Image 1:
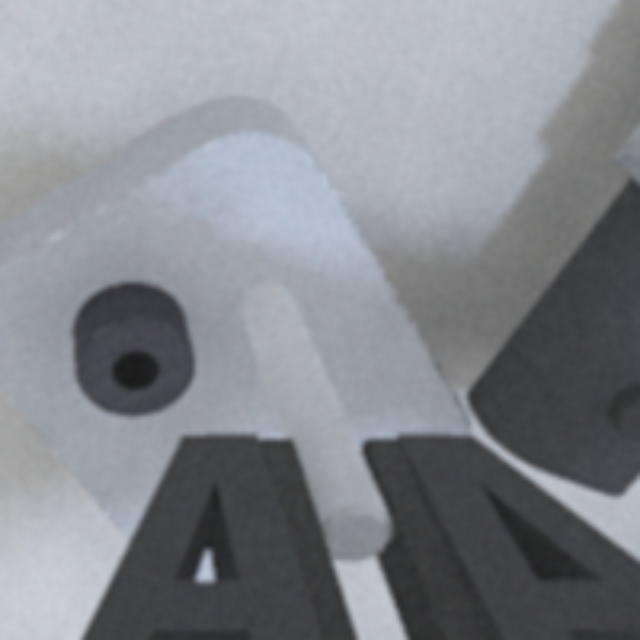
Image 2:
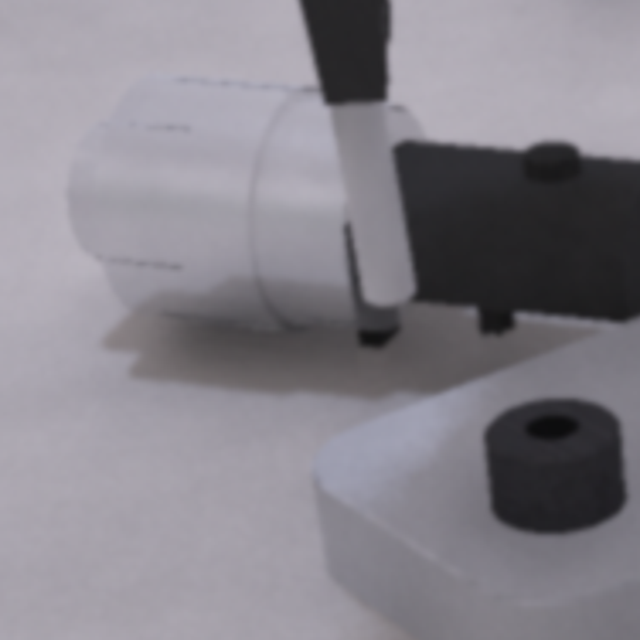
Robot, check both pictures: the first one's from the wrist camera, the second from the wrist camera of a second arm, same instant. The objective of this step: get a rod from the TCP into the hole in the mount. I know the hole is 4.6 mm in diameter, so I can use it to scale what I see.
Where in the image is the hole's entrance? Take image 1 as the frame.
(135, 370)
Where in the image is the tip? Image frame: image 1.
(266, 303)
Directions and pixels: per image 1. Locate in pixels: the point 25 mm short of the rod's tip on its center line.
(340, 495)
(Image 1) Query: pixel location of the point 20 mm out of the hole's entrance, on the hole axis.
(156, 515)
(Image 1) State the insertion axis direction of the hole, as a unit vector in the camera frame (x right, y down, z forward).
[0.00, -0.49, 0.87]
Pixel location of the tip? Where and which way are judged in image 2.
(390, 297)
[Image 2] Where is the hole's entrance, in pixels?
(552, 427)
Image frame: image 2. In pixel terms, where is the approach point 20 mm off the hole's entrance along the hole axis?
(531, 202)
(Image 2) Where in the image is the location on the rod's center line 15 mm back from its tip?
(360, 129)
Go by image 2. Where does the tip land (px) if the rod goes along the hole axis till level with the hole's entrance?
(401, 388)
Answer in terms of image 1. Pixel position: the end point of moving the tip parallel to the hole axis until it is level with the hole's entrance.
(248, 254)
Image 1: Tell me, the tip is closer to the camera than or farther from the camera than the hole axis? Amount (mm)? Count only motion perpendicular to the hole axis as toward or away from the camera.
closer, 9.7 mm
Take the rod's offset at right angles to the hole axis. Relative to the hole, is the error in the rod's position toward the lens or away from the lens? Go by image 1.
Toward the lens
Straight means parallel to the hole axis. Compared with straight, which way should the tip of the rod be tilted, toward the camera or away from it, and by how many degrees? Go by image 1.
Toward the camera, 3°
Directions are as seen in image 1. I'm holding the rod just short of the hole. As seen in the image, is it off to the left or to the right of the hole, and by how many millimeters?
To the right, 12.4 mm
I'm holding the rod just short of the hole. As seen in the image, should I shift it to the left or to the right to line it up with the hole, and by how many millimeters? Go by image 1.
To the left, 12.4 mm
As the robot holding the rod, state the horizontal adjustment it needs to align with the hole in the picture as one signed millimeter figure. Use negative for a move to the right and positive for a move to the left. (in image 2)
-12.2 mm
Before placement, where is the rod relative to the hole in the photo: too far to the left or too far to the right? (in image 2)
It's too far to the left.
